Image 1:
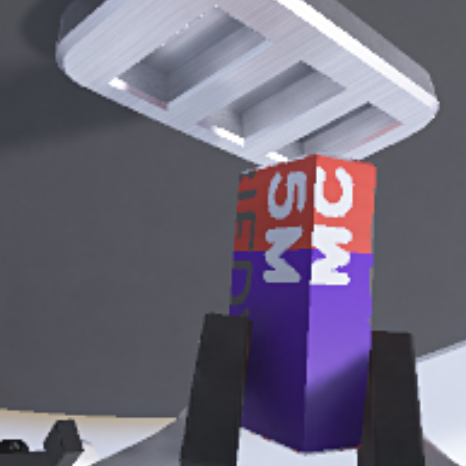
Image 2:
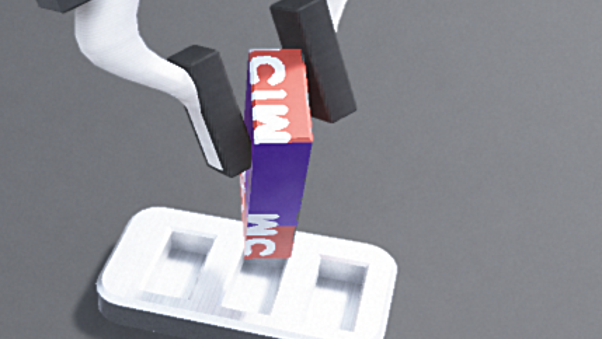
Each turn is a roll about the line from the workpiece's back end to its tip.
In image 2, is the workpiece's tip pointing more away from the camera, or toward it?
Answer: Away
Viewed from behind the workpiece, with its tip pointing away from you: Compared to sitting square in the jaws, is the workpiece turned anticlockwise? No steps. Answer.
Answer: No
